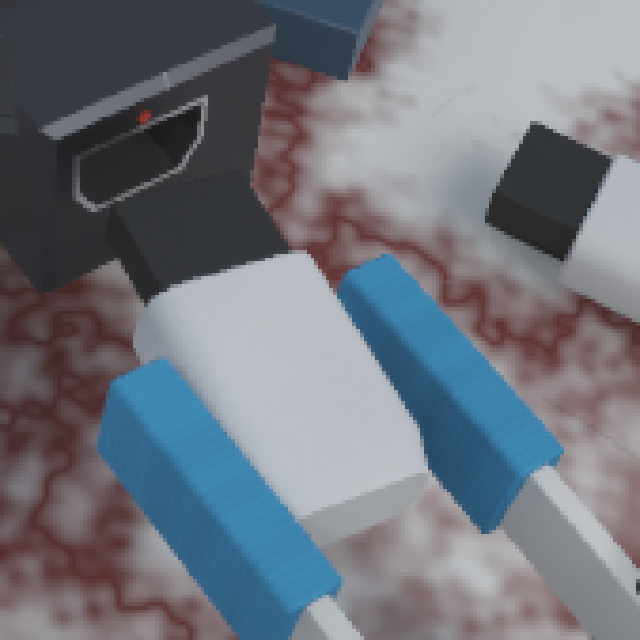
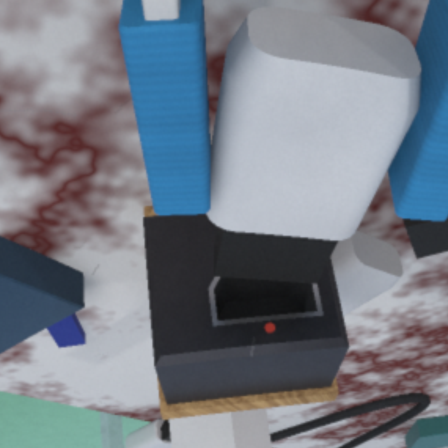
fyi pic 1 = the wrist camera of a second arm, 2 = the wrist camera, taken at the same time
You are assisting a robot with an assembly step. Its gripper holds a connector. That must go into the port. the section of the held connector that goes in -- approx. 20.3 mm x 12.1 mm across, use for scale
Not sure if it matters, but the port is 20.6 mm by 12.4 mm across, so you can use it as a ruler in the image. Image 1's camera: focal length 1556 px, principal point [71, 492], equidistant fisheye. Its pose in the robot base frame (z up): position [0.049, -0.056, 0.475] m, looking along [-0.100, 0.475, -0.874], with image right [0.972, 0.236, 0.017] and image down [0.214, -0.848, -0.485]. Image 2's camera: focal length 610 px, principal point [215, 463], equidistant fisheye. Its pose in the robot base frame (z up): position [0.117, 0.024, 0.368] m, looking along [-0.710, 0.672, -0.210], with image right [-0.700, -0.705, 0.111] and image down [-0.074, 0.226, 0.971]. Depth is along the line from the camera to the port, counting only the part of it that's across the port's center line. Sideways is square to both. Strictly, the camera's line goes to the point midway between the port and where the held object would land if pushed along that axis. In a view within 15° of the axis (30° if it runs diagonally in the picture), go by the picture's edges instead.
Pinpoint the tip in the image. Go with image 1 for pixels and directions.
[168, 211]
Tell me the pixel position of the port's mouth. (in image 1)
[140, 158]
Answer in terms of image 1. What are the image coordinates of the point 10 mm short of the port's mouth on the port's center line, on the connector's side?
[180, 204]
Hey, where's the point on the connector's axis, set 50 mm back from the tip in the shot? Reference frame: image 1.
[340, 501]
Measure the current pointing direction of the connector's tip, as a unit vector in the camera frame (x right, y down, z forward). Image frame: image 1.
[-0.42, -0.82, 0.39]
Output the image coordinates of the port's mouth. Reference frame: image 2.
[263, 289]
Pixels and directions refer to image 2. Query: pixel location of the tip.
[264, 255]
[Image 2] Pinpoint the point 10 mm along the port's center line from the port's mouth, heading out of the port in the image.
[266, 265]
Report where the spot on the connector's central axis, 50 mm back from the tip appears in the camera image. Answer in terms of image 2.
[331, 53]
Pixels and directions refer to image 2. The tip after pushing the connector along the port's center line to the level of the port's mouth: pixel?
[262, 275]
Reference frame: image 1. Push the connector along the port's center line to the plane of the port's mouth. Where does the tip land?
[137, 175]
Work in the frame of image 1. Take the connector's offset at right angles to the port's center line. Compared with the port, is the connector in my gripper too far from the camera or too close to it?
It's too far from the camera.
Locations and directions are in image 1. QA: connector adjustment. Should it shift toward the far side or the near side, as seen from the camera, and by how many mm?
Near side, 2.9 mm
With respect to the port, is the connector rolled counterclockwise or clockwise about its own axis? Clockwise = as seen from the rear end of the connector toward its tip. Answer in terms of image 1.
Clockwise
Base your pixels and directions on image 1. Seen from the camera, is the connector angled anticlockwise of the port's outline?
No
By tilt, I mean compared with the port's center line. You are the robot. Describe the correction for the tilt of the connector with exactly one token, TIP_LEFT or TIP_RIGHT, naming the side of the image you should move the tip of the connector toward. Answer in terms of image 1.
TIP_LEFT
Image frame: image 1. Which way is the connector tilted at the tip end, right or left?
Right
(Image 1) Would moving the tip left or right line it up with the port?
Right
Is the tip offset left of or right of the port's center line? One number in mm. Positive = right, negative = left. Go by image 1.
-1.9
